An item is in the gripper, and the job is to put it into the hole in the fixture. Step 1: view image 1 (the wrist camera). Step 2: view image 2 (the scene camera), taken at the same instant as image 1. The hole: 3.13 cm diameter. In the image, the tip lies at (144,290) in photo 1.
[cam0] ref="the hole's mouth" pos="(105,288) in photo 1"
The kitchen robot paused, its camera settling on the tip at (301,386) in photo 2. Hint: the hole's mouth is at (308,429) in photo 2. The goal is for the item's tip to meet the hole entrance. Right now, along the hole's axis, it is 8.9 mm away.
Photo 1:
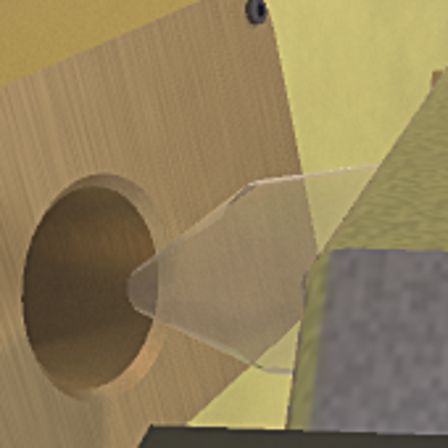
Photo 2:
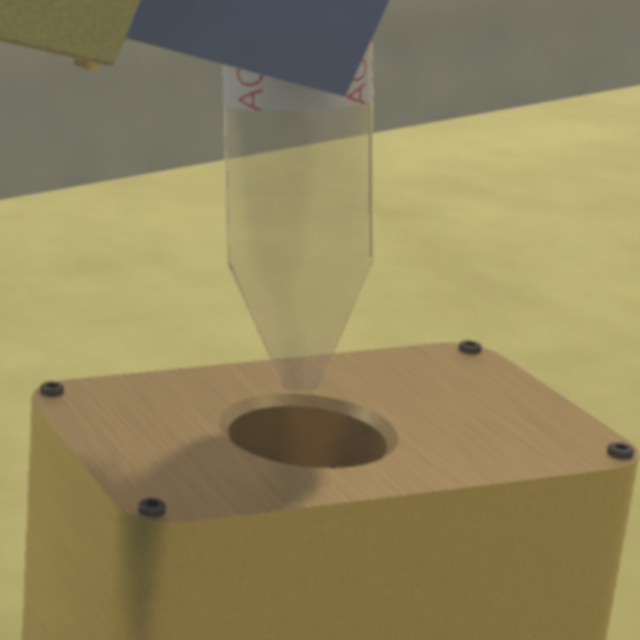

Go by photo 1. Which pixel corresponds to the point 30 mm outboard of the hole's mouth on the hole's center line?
(273,298)
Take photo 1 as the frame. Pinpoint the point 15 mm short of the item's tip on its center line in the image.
(223,282)
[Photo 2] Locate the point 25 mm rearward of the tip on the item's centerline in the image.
(299,262)
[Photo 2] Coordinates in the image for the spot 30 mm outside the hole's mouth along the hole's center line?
(322,287)
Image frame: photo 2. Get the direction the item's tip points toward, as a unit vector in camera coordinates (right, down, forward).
[0.06, 0.97, 0.23]
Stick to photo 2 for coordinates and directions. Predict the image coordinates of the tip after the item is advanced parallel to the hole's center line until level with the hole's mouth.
(296,427)
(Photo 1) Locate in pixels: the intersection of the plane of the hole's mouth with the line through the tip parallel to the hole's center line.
(95,287)
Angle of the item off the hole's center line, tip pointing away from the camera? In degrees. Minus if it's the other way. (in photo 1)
6
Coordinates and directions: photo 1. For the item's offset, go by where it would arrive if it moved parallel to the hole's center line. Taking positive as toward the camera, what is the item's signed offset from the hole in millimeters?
+2 mm
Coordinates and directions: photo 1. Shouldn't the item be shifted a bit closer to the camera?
No
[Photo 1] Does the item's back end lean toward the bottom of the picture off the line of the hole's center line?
No
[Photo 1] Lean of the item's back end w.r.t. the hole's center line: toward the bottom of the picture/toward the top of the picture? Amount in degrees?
7° up
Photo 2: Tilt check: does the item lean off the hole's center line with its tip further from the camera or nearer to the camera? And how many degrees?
7° nearer
